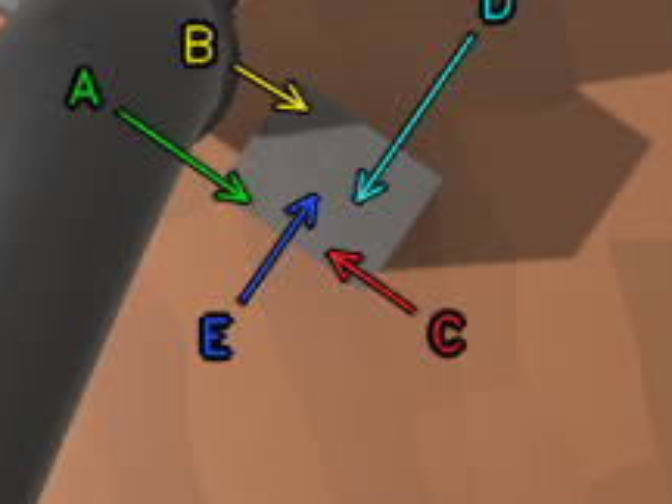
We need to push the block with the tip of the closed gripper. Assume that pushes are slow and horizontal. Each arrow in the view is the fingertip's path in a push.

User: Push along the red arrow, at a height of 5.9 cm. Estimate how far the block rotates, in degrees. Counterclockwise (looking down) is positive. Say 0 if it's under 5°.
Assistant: -16
